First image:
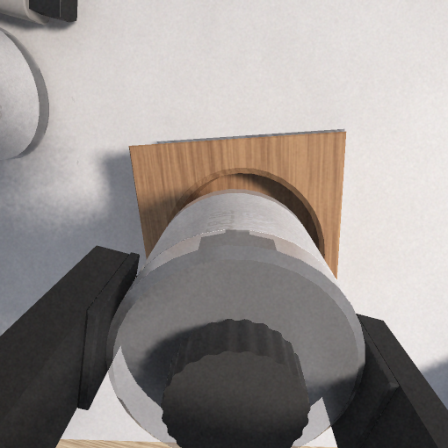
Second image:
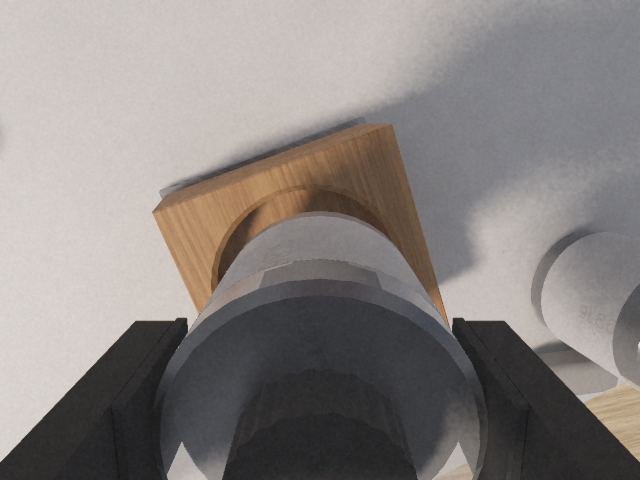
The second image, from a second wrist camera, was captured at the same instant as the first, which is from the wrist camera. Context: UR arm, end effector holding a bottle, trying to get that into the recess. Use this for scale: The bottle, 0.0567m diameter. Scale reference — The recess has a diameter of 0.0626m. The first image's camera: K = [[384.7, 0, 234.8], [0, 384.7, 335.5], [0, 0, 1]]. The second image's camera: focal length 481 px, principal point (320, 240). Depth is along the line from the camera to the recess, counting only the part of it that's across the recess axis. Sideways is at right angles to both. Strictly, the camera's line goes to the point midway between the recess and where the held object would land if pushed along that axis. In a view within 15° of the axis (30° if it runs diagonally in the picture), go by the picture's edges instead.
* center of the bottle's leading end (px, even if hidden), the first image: (235, 269)
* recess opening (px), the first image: (241, 255)
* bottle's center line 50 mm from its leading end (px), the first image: (235, 338)
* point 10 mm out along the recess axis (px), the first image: (237, 262)
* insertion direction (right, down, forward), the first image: [0.18, -0.44, 0.88]
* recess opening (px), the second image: (311, 282)
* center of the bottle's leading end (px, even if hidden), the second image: (320, 303)
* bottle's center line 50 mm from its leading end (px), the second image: (320, 393)
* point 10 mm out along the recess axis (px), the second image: (317, 292)
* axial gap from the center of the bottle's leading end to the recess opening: 19.5 mm
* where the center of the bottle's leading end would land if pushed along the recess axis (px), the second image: (309, 282)
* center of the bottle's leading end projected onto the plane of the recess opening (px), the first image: (243, 256)
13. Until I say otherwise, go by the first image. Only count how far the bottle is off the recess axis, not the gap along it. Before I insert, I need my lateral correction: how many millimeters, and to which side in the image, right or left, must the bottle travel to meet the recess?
0.9 mm, left
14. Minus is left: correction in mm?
-0.9 mm
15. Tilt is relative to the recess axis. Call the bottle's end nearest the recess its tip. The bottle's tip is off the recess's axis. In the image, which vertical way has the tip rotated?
Up
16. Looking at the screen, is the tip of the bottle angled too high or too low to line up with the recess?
Too high
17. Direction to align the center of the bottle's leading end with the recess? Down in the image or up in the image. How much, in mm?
up, 0.1 mm
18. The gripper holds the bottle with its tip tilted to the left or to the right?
The tip is tilted to the left.
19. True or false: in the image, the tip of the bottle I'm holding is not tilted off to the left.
False
